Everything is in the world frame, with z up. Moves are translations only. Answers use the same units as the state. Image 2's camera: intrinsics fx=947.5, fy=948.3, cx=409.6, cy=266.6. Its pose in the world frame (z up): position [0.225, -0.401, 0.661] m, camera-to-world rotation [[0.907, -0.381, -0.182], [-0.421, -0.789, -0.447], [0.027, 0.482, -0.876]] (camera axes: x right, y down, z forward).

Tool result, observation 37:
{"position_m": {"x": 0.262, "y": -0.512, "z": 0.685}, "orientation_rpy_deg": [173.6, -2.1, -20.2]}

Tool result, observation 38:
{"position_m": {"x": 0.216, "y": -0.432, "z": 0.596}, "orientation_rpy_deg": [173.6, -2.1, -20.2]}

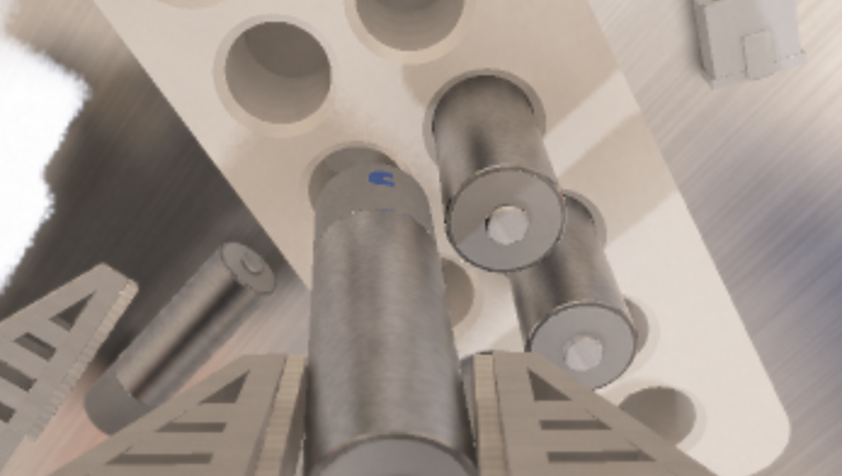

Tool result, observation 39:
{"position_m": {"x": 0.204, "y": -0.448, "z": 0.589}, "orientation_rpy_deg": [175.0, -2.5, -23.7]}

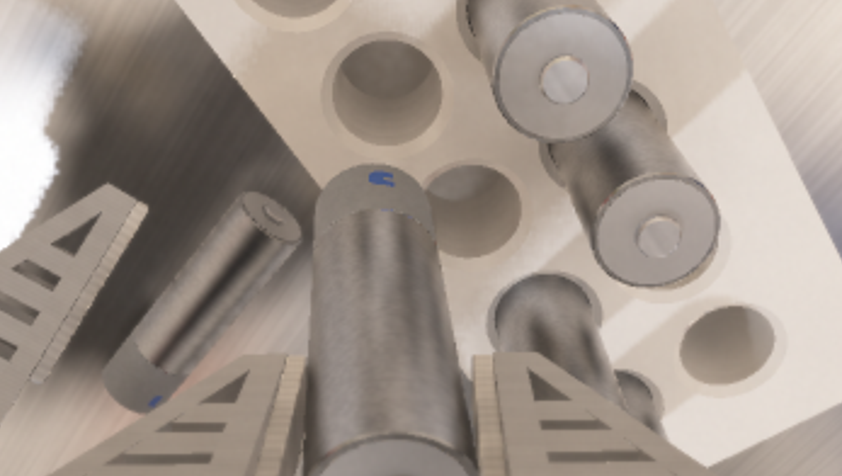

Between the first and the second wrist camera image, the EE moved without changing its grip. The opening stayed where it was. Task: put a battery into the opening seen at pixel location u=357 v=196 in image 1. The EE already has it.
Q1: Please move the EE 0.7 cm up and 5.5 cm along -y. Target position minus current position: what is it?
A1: {"x": 0.000, "y": -0.055, "z": 0.007}
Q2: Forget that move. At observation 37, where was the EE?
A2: {"x": 0.262, "y": -0.512, "z": 0.685}
